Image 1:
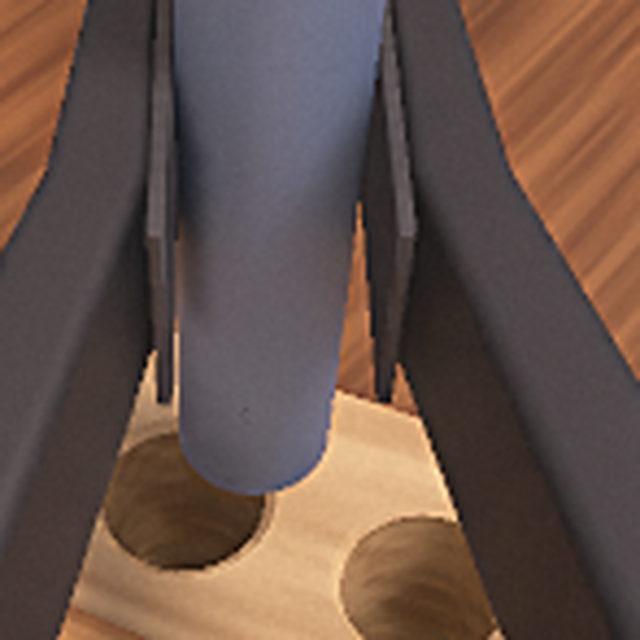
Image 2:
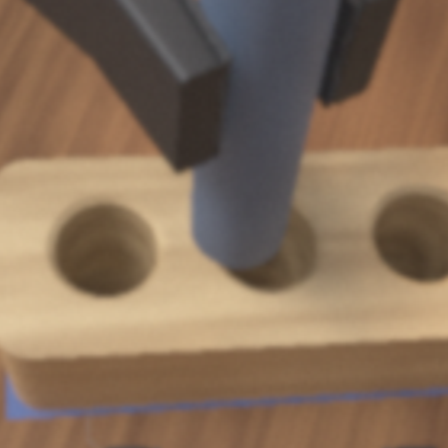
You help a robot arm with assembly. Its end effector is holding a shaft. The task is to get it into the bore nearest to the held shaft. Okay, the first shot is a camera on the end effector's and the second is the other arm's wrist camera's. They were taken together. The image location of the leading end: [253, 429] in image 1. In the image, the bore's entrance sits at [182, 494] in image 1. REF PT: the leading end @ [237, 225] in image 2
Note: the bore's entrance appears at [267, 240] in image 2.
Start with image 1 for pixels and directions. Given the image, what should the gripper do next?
Shift the shaft 8 mm to the left. Then slide it straight in.
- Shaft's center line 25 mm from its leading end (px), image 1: [262, 289]
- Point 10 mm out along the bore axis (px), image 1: [180, 448]
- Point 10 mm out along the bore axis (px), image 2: [274, 215]
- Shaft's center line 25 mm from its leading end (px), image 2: [248, 146]
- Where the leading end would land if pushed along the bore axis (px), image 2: [231, 259]
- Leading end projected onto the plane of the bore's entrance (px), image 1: [252, 492]
